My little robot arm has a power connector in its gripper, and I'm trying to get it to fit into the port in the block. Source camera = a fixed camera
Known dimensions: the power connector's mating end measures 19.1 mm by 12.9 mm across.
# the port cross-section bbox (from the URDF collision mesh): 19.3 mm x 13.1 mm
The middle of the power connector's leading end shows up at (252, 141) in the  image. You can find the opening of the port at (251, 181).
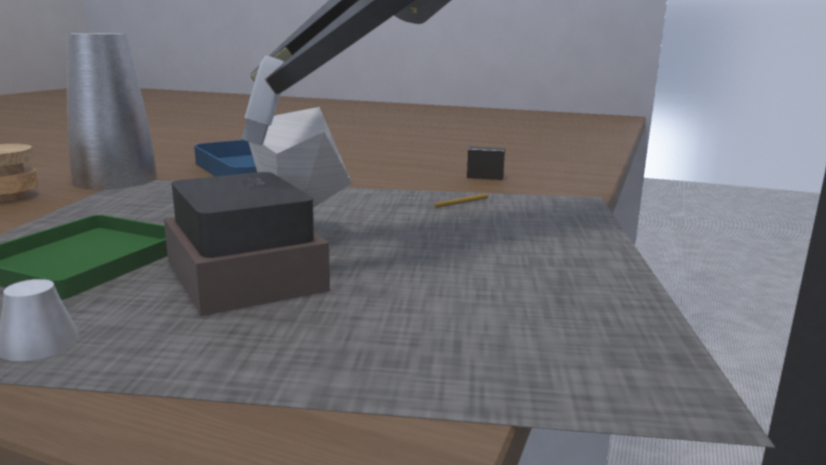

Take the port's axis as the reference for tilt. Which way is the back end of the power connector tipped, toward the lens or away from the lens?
Away from the lens
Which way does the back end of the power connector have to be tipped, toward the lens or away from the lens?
Toward the lens
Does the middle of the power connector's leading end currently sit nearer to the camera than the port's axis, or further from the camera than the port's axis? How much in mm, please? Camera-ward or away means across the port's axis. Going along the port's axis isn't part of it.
Hard to tell from this view: somewhere between 15.0 mm nearer and 2.0 mm nearer. A closer look or another angle would help.
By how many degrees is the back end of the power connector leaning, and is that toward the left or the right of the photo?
19°, toward the right.
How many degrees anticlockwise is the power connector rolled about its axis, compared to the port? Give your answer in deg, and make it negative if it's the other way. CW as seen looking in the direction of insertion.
-24
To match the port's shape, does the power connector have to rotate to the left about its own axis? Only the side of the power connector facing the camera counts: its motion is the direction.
No
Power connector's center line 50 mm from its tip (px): (274, 66)
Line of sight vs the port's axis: 77°
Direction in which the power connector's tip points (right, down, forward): [-0.31, 0.94, 0.14]
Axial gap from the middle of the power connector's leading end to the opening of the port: 27.6 mm
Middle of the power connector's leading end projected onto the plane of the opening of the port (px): (254, 183)
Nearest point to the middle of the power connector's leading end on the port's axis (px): (248, 140)
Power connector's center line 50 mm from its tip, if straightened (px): (247, 62)
